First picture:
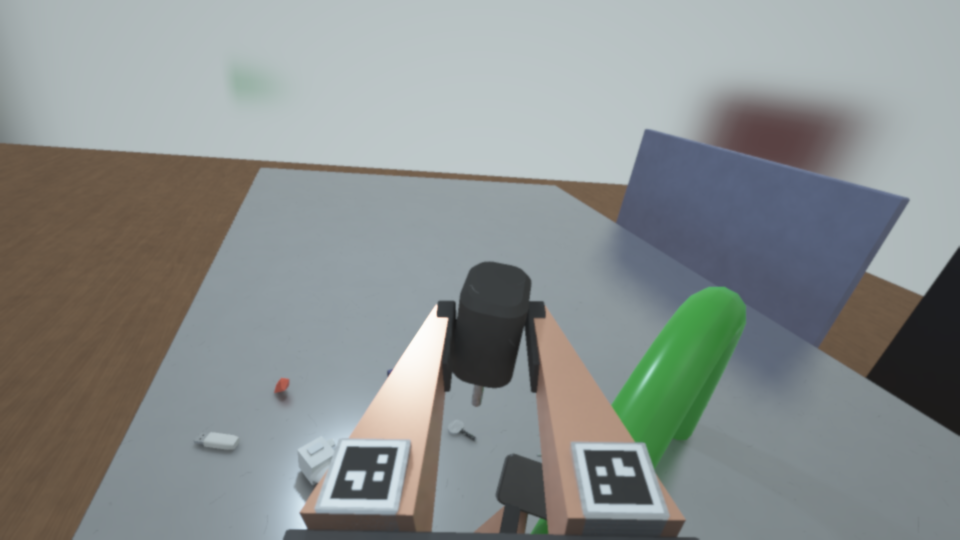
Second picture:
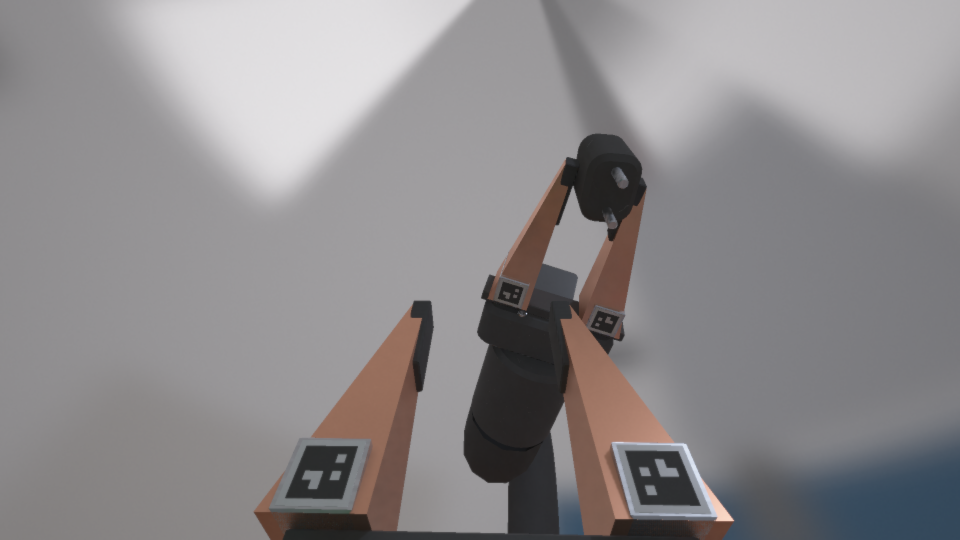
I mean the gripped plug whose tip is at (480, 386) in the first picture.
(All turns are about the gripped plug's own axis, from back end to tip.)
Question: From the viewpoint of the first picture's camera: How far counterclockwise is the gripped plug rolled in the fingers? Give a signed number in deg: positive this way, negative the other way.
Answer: -9
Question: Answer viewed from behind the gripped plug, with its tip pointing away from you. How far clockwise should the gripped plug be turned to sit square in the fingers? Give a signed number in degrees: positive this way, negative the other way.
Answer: -9
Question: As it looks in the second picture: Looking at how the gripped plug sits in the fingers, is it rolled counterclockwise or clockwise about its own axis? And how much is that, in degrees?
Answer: counterclockwise, 9 deg
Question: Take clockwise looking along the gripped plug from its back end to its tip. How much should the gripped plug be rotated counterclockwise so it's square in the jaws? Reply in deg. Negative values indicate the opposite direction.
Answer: 9
